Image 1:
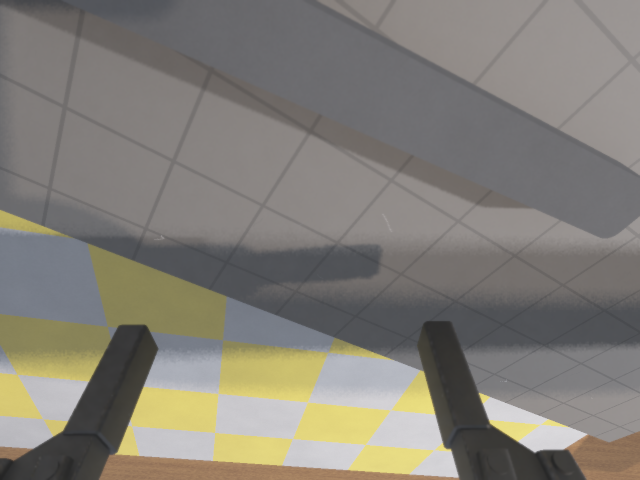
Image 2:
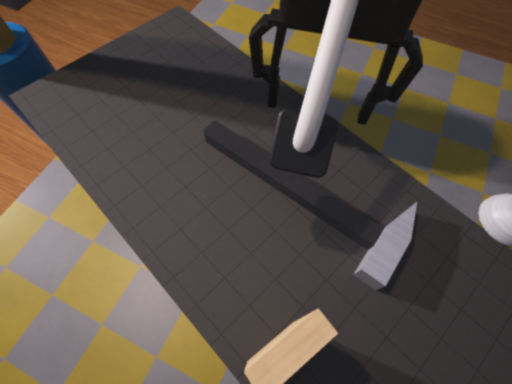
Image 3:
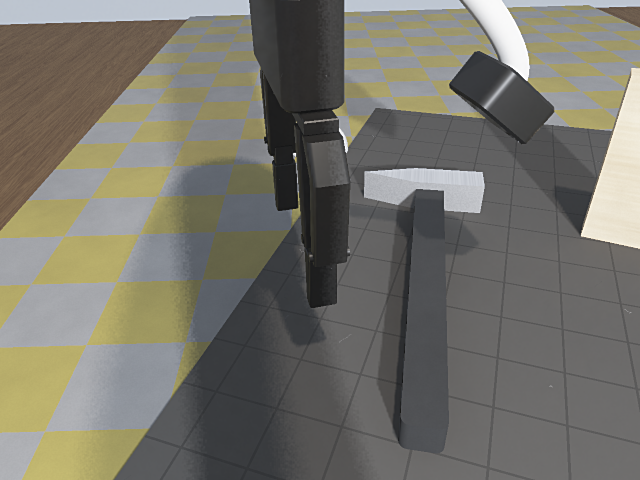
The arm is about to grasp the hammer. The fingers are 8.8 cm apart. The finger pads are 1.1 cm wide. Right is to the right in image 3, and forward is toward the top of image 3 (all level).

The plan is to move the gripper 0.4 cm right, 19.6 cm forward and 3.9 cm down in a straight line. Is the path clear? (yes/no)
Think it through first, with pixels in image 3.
Path of the gripper's tip: (302, 247) to (314, 160)
Height above the table: 4.1 cm to 0.2 cm
After 15.4 cm, a finger hits the dome at (306, 148).
Answer: no
